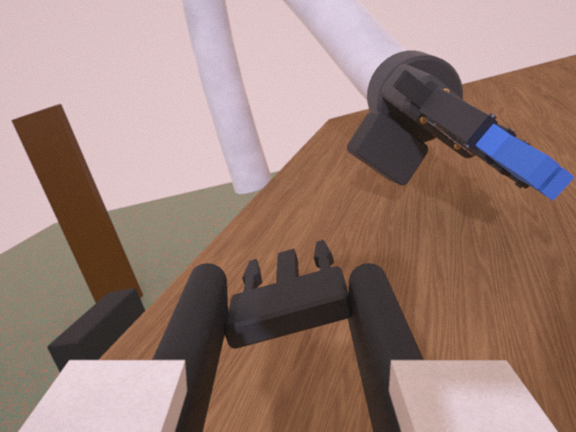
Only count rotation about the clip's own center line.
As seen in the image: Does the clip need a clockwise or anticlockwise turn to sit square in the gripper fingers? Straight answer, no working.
clockwise
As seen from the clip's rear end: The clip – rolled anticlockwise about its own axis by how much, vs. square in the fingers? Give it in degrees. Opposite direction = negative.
17
